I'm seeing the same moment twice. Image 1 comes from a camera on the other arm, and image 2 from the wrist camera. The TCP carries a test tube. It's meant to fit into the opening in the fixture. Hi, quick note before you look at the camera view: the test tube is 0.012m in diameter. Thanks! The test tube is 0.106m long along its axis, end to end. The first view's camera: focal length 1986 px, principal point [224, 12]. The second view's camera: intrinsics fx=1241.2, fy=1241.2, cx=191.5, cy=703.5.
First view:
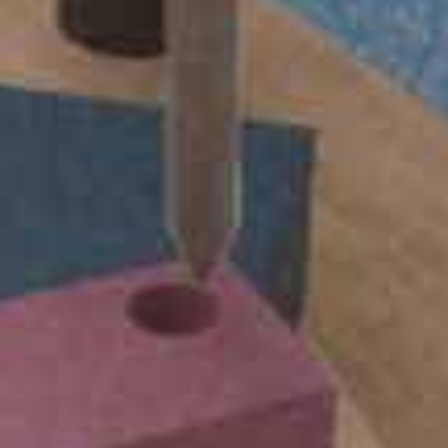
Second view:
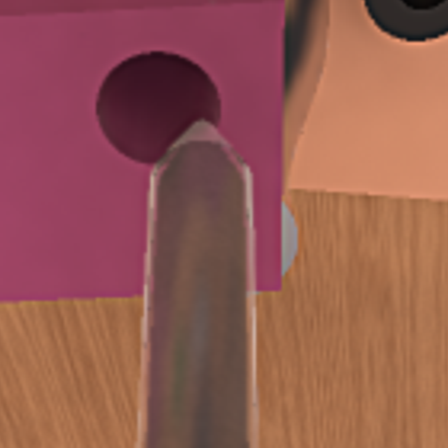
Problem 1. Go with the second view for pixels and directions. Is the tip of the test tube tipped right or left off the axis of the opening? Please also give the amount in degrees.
1 degree right
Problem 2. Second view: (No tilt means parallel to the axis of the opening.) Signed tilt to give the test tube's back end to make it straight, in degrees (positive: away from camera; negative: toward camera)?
+2°
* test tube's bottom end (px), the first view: [202, 281]
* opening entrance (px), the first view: [172, 309]
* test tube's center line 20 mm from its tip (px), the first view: [203, 175]
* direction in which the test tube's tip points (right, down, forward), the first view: [-0.01, 0.91, 0.41]
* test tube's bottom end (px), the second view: [202, 132]
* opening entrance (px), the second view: [158, 111]
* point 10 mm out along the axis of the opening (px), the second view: [157, 163]
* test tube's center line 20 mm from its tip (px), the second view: [200, 238]
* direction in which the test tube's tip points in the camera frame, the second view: [0.01, -0.85, 0.53]
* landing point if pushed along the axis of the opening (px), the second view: [201, 110]
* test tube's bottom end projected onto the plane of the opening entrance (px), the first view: [201, 302]
